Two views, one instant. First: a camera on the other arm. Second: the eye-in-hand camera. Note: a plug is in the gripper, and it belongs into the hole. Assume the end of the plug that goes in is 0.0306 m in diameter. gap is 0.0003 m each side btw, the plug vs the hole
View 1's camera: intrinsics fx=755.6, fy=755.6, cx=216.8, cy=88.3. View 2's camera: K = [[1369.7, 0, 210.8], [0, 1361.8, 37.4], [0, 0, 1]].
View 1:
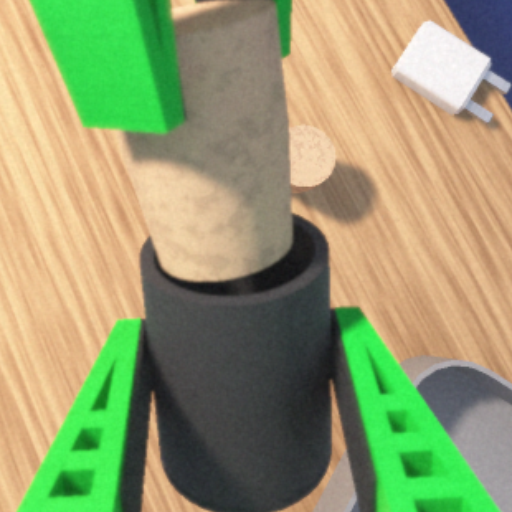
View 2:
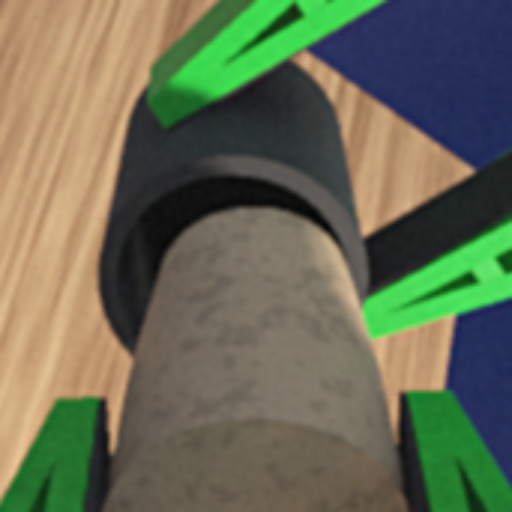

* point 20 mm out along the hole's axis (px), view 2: (231, 359)
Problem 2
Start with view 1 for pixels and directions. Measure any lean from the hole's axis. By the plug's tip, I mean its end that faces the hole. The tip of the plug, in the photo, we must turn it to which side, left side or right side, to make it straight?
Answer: left
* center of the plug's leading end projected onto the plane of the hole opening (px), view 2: (254, 279)
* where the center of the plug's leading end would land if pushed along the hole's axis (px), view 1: (226, 256)
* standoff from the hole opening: 2 mm
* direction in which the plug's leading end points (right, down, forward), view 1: [0.17, 0.95, 0.24]
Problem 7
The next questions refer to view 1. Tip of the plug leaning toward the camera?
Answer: Yes
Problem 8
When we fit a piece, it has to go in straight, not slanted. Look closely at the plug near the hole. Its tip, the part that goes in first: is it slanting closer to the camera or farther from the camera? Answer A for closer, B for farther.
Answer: A
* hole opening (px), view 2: (232, 280)
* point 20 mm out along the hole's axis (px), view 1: (228, 153)
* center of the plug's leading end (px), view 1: (225, 246)
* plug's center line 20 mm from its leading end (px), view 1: (207, 146)
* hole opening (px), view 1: (233, 249)
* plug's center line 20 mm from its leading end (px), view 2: (254, 387)
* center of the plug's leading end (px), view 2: (254, 287)
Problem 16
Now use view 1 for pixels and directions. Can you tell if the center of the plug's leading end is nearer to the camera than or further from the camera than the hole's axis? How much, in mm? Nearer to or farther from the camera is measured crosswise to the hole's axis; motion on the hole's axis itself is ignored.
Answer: 3 mm nearer
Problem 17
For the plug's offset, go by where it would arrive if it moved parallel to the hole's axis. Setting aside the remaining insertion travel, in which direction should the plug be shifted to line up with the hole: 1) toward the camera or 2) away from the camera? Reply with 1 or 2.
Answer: 2
